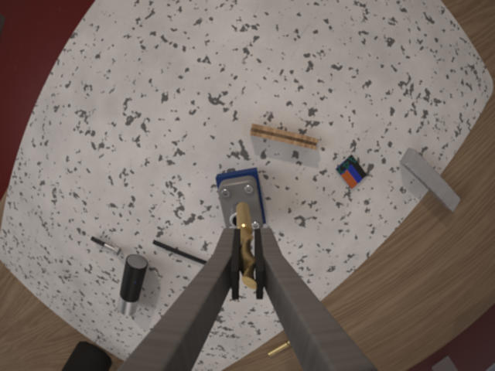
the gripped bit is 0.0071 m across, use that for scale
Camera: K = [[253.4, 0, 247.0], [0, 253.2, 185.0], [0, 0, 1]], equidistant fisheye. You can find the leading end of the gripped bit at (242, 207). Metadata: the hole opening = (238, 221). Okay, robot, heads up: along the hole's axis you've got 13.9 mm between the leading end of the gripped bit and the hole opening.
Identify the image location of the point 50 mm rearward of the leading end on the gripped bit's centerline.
(247, 256)

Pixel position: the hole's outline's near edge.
(238, 215)

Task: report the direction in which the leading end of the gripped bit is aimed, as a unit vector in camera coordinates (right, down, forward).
[-0.05, -0.29, 0.96]

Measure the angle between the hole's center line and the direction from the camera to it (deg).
25°

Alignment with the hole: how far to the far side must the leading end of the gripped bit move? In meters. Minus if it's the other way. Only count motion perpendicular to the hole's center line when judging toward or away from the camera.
+0.0147

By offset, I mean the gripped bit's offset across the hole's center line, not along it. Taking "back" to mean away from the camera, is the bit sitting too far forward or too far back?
too far forward

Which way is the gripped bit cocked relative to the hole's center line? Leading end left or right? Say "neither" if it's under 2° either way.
left

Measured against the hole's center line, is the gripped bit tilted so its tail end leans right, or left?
right

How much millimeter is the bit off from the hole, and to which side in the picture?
1.9 mm to the right

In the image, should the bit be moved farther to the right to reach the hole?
No
